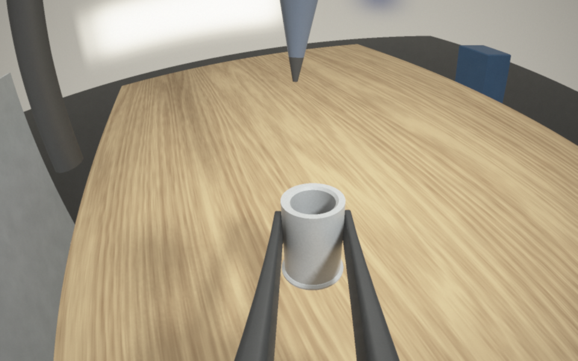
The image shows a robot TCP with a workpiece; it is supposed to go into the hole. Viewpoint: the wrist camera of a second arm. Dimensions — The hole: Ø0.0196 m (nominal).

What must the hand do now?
Tilt the workpiece's rear end 4 deg to the left and 3 deg nearer to the camera, pivoting on its leading end. Shift the workpiece 6.1 mm to the right and 5.2 mm nearer to the camera. Then guide it straight in.
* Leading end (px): (295, 81)
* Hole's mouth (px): (312, 199)
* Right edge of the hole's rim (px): (336, 199)
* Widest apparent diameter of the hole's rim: 46 px
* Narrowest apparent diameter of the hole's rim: 25 px
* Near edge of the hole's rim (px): (313, 212)
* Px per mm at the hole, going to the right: 2.4
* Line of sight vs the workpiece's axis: 81 deg
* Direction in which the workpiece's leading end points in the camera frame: [-0.04, 0.89, 0.45]
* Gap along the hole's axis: 48.9 mm
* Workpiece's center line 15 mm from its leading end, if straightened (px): (293, 42)
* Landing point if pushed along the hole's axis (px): (298, 193)
